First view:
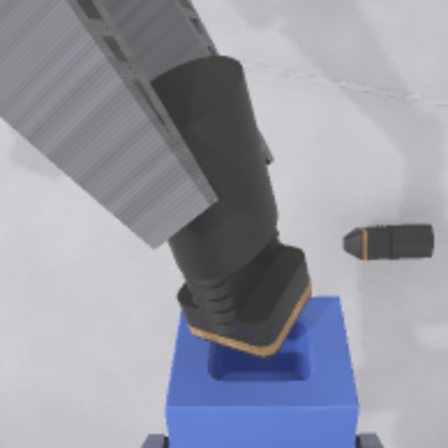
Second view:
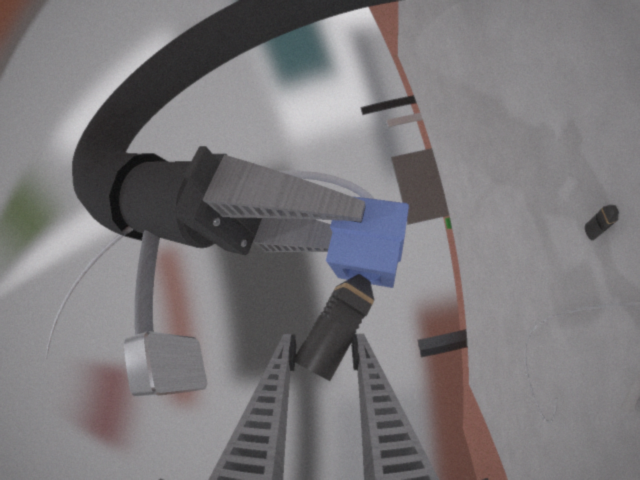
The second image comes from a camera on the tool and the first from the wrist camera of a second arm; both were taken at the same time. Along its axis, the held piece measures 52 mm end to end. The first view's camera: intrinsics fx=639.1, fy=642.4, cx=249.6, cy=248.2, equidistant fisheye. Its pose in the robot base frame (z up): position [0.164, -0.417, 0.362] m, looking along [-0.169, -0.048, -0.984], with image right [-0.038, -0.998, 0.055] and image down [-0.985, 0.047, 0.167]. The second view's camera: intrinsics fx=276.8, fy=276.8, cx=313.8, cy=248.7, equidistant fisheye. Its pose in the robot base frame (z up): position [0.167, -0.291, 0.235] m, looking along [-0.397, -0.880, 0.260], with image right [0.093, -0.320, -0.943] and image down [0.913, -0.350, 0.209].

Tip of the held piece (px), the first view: x=261, y=340
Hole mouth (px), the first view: x=261, y=346
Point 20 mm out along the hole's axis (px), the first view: x=260, y=252
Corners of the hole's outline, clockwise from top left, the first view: x=216, y=317, x=306, y=317, x=312, y=377, x=211, y=378
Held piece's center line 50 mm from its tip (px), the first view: x=186, y=103
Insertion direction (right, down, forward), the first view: [0.02, 0.86, 0.51]
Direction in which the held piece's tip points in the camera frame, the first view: [0.21, 0.71, 0.67]
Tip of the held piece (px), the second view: x=362, y=278
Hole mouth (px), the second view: x=362, y=276
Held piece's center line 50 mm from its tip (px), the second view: x=313, y=368
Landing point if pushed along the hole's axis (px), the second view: x=362, y=276
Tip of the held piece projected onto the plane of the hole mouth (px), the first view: x=261, y=345
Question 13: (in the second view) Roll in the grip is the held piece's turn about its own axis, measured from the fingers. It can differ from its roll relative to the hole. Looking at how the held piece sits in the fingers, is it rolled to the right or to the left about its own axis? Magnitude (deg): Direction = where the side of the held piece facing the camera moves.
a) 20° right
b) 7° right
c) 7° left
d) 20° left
a
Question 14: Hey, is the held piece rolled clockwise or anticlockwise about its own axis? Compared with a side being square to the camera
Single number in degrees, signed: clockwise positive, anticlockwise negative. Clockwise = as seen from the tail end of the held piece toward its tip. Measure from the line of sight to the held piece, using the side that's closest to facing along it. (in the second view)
17
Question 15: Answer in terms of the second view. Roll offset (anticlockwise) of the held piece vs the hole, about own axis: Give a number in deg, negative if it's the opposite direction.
-29
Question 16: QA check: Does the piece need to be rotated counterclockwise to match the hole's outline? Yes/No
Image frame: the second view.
Yes
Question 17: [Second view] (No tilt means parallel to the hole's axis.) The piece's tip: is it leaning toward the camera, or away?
away
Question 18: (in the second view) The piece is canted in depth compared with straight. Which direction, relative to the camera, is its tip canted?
Away from the camera
